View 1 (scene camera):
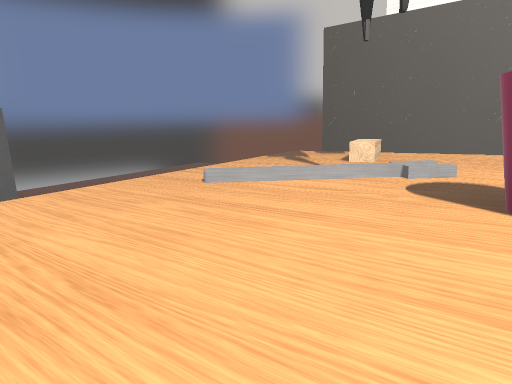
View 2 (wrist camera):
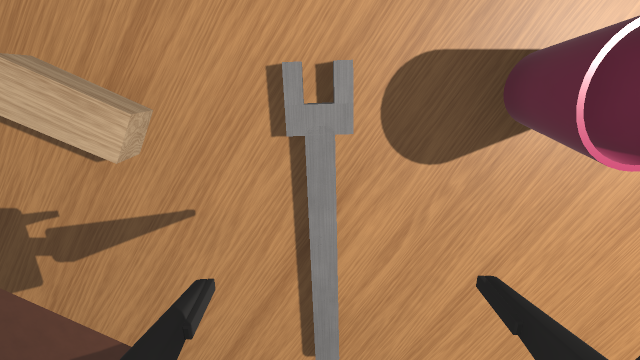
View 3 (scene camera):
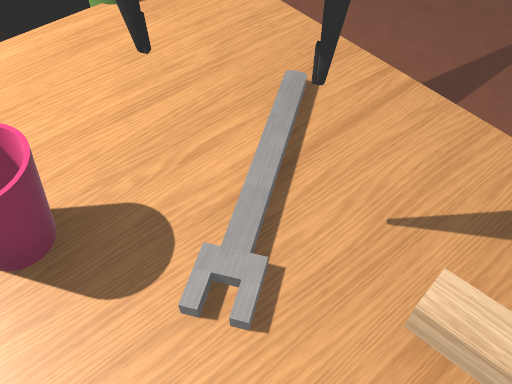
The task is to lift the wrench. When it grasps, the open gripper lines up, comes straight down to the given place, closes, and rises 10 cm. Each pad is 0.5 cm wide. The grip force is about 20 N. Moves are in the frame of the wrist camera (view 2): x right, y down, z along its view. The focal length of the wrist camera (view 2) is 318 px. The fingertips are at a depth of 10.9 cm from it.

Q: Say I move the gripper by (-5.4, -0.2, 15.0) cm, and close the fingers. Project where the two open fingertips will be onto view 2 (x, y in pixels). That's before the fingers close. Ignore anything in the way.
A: (209, 220) and (319, 219)

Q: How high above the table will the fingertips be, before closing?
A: 0.3 cm

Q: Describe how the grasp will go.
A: A finger hits the wrench on the way in.
